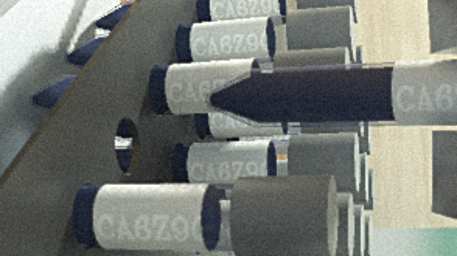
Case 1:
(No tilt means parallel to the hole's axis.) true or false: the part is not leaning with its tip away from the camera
false
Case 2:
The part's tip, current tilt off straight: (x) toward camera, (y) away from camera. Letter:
y
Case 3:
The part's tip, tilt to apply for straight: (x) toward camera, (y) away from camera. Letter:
x
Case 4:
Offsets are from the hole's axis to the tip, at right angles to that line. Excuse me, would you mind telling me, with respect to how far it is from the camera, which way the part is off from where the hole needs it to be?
Too far from the camera
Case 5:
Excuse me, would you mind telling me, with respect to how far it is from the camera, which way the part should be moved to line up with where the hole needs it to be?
Nearer the camera
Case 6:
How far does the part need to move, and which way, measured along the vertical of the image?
7.8 mm toward the bottom
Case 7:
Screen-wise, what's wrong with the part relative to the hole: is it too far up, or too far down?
It's too far up on the screen.
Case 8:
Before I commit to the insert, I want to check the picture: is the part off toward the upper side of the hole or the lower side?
It's off toward the upper side in the picture.
